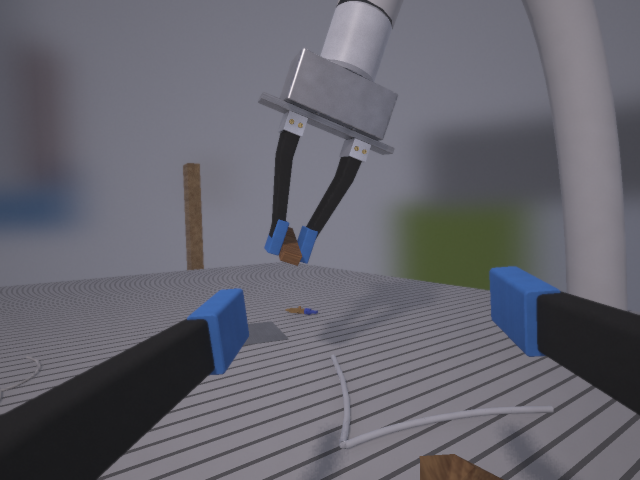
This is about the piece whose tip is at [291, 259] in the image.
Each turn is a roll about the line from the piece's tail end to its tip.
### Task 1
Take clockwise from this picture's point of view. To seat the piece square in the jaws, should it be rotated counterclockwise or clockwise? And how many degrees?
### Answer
Counterclockwise, 2 degrees
